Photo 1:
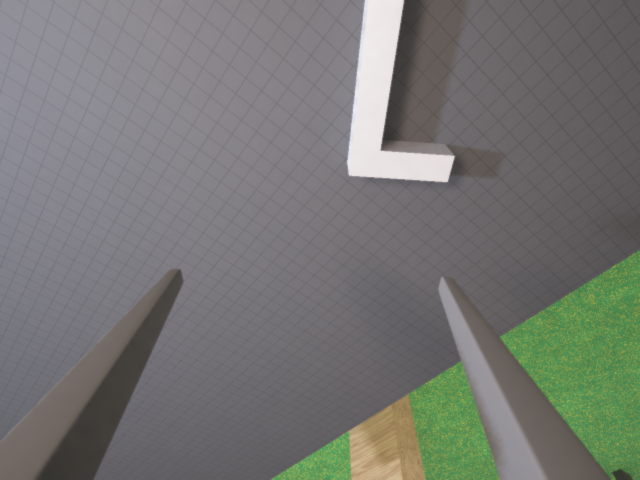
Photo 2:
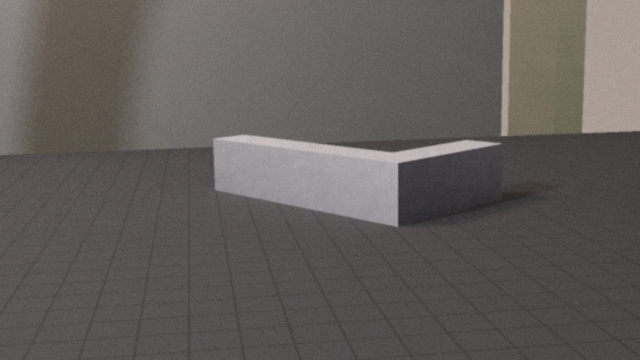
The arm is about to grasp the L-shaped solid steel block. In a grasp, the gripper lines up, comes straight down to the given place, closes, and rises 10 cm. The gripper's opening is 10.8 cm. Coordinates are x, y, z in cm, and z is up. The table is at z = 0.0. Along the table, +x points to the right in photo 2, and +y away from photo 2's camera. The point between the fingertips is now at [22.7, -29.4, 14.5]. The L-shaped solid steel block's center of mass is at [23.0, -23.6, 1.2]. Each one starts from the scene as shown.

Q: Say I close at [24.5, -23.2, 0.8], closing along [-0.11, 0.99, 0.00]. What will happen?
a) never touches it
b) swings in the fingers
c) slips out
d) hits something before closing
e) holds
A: e

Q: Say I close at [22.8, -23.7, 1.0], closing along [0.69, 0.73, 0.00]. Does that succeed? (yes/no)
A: yes

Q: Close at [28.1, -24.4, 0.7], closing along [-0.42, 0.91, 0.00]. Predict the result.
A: It swings in the fingers, since they grip too far from its center of mass.

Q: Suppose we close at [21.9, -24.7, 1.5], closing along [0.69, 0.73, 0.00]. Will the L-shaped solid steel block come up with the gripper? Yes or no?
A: Yes

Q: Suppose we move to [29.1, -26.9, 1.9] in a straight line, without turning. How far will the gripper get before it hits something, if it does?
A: All the way

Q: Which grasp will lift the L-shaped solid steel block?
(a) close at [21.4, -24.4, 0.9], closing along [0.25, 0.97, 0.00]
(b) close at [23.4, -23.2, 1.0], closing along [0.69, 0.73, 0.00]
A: (b)

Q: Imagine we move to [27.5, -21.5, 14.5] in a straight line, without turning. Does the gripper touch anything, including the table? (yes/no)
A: no

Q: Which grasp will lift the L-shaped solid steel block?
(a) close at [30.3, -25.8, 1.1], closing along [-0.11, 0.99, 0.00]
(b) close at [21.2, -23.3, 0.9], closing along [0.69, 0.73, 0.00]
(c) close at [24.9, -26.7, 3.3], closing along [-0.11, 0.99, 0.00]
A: (b)

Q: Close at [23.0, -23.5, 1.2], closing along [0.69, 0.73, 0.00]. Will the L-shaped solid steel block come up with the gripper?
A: Yes

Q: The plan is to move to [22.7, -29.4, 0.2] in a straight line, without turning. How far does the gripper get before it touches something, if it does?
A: About 12.1 cm
